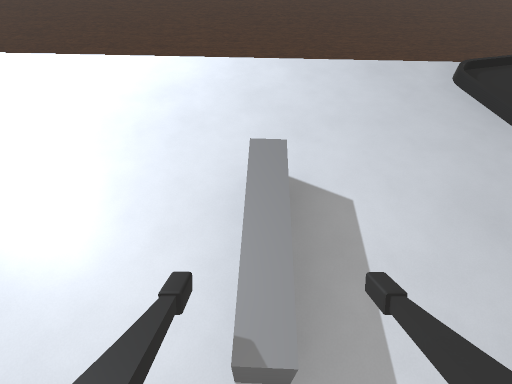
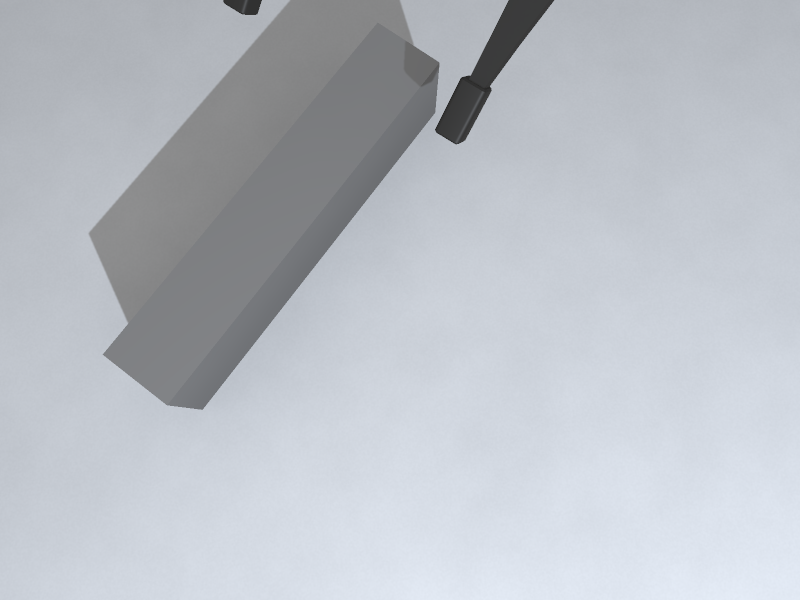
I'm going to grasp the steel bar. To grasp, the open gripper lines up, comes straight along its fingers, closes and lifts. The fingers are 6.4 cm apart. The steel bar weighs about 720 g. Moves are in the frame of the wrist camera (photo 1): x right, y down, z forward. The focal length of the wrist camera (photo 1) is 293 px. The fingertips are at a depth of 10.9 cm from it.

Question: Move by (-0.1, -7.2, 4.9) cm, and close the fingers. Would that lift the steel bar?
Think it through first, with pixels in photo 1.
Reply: Open fingertips: (210, 119) and (329, 120)
Their height above the table: 5.6 cm
Way in: clear.
Between the pads: nothing. They close 3.0 cm to the side of it.
Answer: No
